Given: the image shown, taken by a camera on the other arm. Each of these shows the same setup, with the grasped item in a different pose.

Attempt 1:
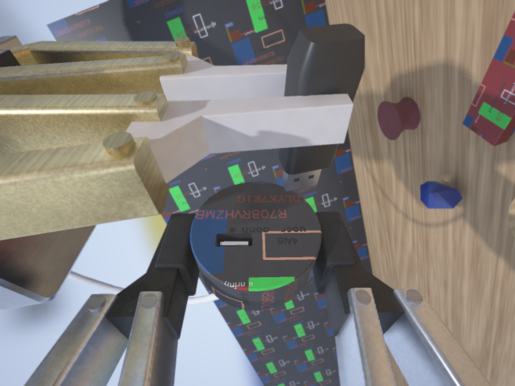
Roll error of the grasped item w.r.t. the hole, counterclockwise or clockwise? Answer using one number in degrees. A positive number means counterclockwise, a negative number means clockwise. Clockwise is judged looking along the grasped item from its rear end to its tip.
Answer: 14

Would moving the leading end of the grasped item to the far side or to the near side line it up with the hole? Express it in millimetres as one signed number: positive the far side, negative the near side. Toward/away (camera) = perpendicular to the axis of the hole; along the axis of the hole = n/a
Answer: -18.6

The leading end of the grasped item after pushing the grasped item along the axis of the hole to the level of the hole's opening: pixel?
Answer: (296, 202)

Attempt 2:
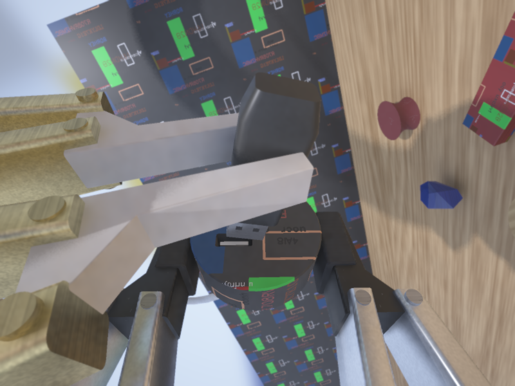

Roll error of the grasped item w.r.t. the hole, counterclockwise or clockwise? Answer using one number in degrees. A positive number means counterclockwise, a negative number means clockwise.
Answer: -1

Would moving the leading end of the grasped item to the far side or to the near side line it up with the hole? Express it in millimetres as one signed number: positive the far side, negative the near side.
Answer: 1.5

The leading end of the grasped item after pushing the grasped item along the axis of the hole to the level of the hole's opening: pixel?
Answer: (245, 242)

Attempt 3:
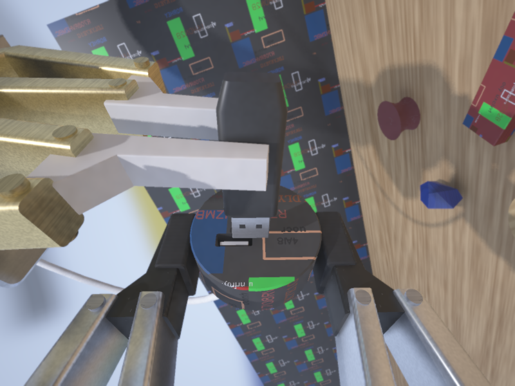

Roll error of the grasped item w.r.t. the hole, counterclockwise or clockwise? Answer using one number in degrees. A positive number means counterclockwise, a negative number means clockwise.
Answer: 1

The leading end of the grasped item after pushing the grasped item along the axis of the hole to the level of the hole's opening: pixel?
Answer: (250, 238)

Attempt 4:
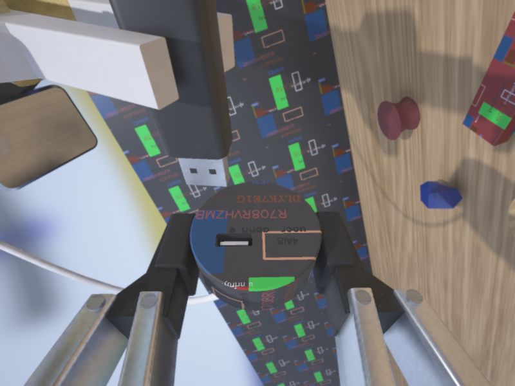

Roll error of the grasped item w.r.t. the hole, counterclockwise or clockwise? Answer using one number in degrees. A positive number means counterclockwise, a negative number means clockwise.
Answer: -7

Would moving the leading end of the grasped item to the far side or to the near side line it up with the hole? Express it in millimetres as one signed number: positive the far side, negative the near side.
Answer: -6.6

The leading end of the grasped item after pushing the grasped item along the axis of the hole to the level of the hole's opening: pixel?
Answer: (217, 227)
